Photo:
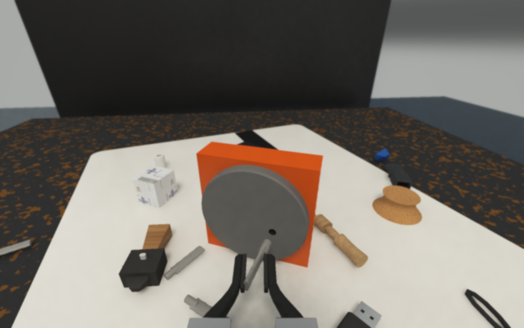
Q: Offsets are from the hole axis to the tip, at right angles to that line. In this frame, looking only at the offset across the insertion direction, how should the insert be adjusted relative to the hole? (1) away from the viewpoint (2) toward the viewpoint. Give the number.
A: 1
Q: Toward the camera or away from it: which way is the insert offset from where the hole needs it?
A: Toward
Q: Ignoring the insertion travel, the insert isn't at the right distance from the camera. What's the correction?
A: Move it farther from the camera.
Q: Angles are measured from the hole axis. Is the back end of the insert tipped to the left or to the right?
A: left
